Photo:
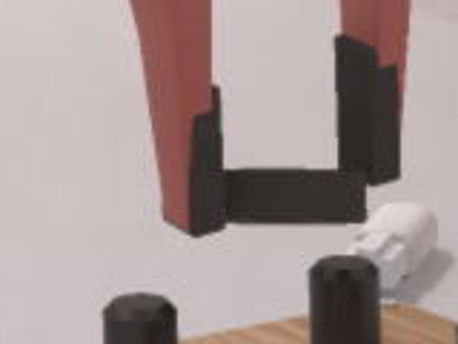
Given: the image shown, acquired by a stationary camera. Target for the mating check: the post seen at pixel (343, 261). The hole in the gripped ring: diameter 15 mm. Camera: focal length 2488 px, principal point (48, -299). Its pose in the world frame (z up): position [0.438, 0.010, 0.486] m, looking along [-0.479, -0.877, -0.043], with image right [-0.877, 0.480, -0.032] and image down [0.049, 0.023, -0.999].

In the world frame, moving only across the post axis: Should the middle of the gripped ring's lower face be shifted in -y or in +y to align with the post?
-y

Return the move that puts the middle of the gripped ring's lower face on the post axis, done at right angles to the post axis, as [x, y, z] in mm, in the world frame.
[-16.5, -2.6, 0.0]
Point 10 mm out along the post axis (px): (342, 212)
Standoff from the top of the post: 11.1 mm
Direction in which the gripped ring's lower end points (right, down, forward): [-0.01, 0.97, -0.25]
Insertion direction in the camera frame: [0.03, 1.00, 0.04]
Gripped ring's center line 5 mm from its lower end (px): (280, 195)

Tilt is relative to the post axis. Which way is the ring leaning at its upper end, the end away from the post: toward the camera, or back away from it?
Back away from it

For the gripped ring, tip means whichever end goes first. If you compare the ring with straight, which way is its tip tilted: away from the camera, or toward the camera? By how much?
Toward the camera, 17 degrees
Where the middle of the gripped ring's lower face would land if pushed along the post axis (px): (282, 278)
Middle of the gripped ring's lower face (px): (280, 221)

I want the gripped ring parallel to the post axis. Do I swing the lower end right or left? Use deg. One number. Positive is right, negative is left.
+1

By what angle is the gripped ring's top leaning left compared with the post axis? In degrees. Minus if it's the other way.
-1

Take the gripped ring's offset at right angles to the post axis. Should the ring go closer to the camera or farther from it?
Farther

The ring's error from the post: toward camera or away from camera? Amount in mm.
Toward camera, 11.4 mm.

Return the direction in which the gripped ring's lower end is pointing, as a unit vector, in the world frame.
[0.17, 0.23, -0.96]

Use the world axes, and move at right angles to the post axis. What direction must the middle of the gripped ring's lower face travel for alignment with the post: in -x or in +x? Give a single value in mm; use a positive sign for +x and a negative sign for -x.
-16.5
